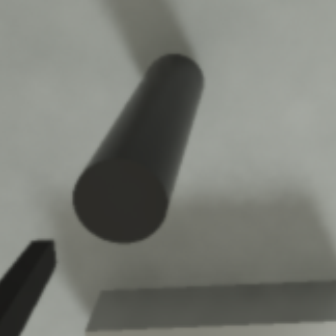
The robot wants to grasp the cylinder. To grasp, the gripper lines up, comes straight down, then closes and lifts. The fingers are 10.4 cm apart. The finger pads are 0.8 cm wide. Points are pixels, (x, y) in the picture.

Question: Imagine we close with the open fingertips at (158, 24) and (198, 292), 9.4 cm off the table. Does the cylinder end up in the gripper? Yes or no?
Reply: No
